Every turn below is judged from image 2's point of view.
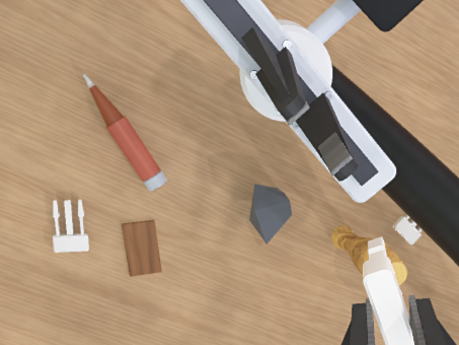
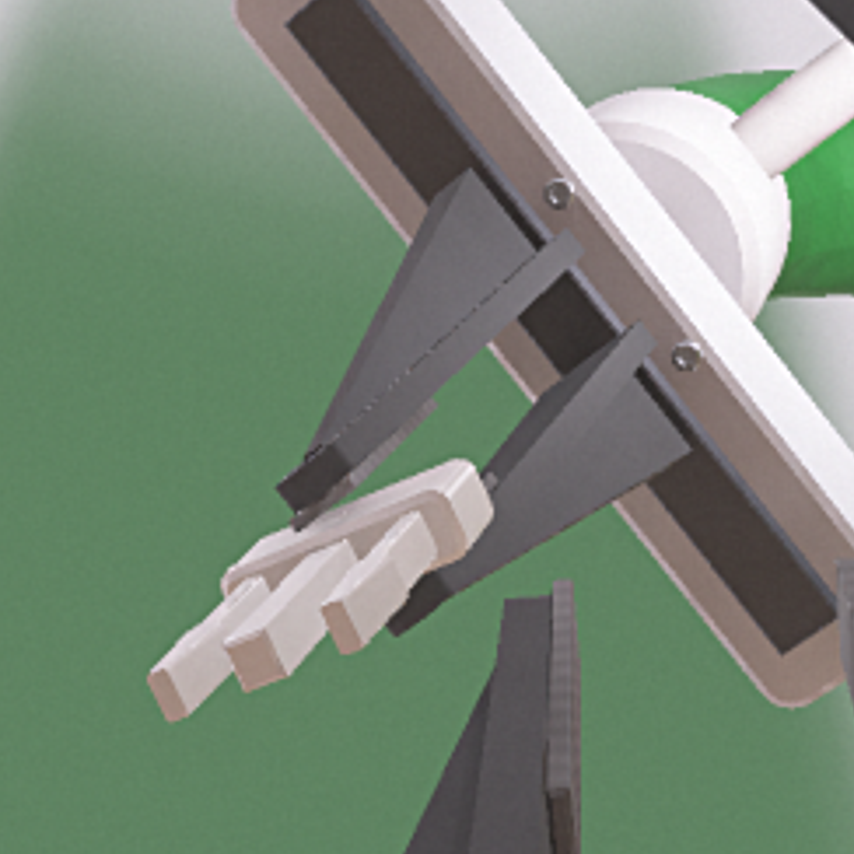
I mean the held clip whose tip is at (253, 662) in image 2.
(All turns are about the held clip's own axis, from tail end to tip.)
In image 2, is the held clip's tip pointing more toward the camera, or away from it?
Toward
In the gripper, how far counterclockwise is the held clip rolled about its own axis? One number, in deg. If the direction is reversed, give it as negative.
-14
